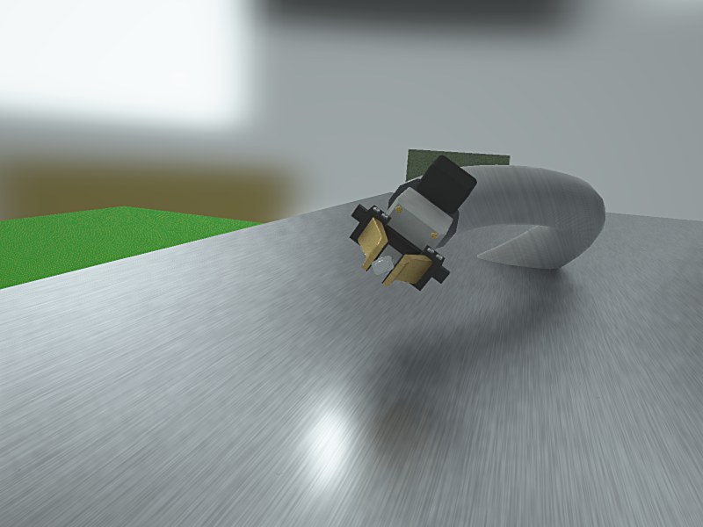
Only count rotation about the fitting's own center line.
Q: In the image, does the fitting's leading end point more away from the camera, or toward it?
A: Toward

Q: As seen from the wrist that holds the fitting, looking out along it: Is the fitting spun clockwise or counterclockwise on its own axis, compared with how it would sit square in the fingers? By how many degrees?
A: 31° counterclockwise
